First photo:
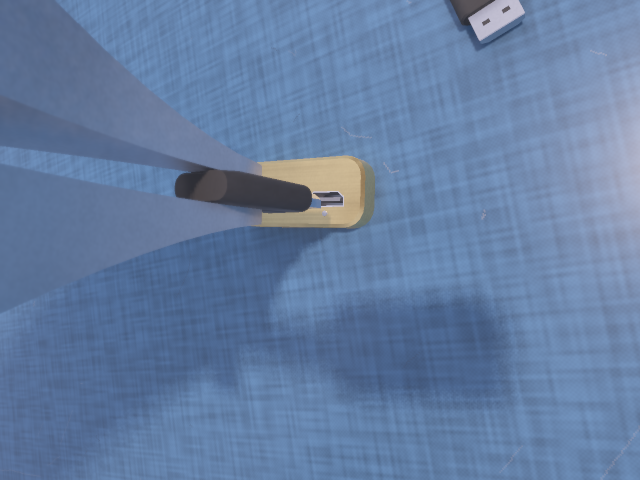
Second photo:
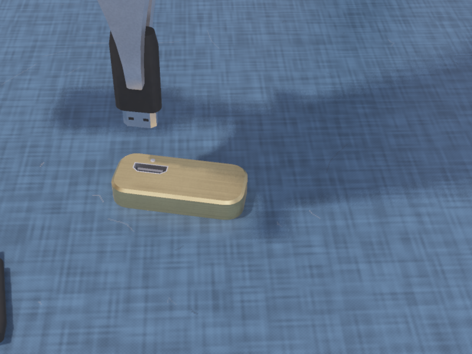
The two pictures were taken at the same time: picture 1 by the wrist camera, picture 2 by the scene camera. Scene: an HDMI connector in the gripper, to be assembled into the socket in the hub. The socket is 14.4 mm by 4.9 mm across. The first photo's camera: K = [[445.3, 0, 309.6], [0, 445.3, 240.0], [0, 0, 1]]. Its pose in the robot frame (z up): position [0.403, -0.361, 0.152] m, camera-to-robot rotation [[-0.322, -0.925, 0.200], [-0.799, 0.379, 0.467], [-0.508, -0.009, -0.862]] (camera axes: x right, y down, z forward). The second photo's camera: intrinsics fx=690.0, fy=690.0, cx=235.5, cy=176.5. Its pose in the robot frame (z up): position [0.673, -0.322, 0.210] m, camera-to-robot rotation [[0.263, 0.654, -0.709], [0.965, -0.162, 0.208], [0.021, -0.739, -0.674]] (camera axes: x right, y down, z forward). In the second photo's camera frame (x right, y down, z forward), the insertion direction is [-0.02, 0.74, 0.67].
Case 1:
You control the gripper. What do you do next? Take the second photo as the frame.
Move the HDMI connector 2.4 mm to the right and 3.8 mm toward the viewer. Then push it straight in.
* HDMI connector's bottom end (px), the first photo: (301, 202)
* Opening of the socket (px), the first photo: (325, 199)
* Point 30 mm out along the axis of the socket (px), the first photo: (278, 190)
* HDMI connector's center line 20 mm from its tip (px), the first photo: (263, 196)
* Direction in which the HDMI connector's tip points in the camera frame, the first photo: [0.51, 0.01, 0.86]
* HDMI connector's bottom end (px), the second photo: (140, 124)
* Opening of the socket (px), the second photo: (150, 168)
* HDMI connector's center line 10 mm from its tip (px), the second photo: (138, 104)
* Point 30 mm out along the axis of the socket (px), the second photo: (145, 113)
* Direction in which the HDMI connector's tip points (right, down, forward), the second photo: [-0.03, 0.74, 0.67]
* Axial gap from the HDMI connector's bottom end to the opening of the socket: 21.7 mm
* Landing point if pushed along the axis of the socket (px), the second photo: (144, 163)
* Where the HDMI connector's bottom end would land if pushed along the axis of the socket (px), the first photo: (333, 207)
